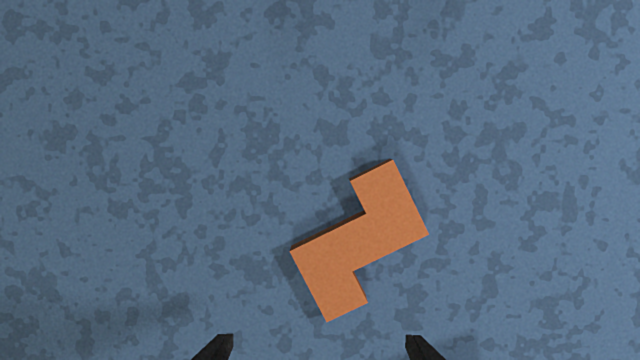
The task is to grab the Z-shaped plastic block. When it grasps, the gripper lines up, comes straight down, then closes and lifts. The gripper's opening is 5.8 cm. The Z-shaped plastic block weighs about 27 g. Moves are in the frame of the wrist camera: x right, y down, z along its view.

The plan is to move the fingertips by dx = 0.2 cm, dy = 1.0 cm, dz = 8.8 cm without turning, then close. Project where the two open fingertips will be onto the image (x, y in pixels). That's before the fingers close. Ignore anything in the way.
(271, 296) and (376, 296)

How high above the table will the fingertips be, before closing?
0.6 cm

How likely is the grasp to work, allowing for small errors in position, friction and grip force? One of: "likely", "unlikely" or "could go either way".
likely

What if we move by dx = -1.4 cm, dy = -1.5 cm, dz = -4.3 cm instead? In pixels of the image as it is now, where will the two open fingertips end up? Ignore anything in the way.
(135, 346) and (381, 348)

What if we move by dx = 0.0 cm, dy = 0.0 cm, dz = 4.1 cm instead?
(253, 303) and (385, 304)

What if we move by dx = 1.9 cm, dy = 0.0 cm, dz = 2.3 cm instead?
(293, 316) and (440, 317)

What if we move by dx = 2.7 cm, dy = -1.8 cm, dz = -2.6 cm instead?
(312, 309) and (522, 311)
